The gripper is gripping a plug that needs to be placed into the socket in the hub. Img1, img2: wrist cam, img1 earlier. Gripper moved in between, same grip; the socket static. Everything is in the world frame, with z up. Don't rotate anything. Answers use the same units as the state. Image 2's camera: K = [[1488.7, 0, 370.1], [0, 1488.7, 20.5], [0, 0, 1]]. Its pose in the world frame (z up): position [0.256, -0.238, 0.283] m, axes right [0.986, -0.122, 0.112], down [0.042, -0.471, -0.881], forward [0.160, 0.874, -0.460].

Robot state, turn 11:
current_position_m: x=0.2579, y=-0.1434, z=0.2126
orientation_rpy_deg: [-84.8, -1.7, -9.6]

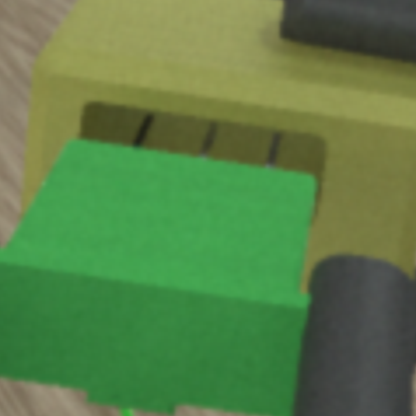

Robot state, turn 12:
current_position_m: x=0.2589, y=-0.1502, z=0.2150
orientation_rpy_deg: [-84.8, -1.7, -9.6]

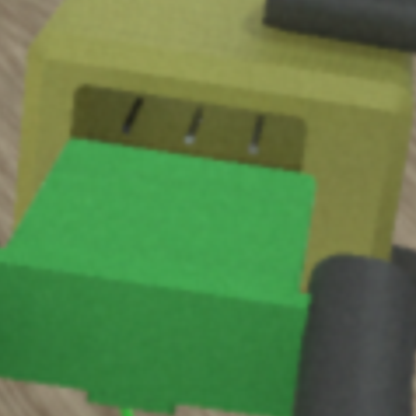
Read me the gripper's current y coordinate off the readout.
-0.1502 m
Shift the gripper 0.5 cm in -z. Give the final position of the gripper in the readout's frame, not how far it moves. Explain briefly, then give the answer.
Now at x=0.2589, y=-0.1502, z=0.2150
Move by x=0.0000, y=0.0000, z=-0.0050
x: 0.2589 + 0.0000 = 0.2589
y: -0.1502 + 0.0000 = -0.1502
z: 0.2150 - 0.0050 = 0.2100
So: x=0.2589, y=-0.1502, z=0.2100
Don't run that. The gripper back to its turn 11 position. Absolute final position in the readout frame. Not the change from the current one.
x=0.2579, y=-0.1434, z=0.2126
